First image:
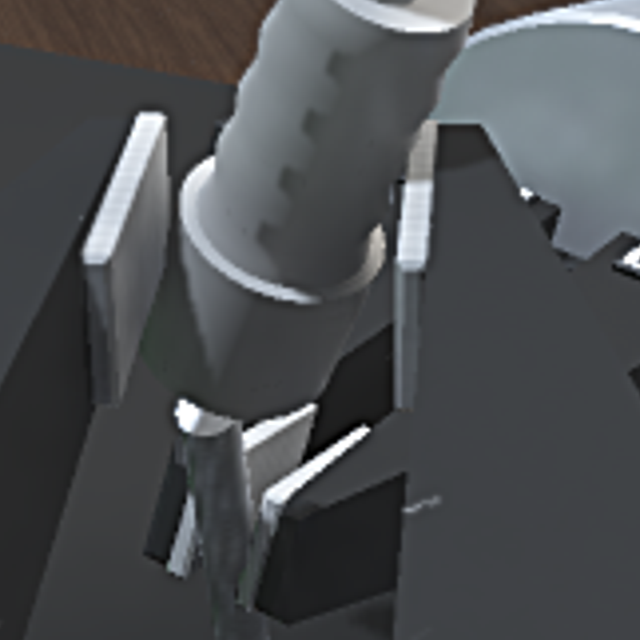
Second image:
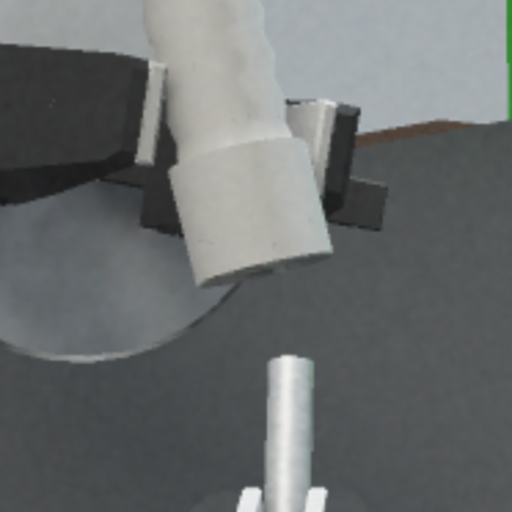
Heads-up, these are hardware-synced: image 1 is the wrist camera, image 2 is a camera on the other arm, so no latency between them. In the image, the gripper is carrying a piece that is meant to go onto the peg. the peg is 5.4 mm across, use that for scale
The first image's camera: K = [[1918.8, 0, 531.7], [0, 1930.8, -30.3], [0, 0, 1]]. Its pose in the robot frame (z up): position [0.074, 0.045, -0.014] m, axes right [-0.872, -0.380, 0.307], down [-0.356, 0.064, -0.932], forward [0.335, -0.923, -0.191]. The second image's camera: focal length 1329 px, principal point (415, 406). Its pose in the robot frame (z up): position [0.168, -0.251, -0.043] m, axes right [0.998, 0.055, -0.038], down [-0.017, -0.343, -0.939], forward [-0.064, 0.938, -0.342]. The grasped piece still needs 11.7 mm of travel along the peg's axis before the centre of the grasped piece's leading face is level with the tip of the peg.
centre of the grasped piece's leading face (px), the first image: (233, 343)
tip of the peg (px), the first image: (208, 409)
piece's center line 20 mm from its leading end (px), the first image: (305, 171)
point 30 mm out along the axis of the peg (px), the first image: (175, 192)
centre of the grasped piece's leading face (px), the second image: (265, 271)
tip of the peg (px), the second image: (291, 363)
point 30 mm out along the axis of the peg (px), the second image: (297, 137)
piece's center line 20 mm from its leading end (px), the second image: (226, 112)
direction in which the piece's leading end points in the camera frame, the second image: [0.23, 0.97, 0.04]
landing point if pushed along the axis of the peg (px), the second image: (262, 362)
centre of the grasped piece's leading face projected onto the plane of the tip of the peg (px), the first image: (243, 421)

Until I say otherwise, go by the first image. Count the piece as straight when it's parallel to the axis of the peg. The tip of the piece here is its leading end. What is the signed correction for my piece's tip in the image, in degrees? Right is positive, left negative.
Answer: 22°

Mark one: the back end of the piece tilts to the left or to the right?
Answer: right

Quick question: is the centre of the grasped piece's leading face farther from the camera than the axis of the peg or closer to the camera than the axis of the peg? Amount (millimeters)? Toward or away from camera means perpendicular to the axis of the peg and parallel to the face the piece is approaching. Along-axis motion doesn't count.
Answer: 2 mm closer

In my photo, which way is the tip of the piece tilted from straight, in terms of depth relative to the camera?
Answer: Toward the camera
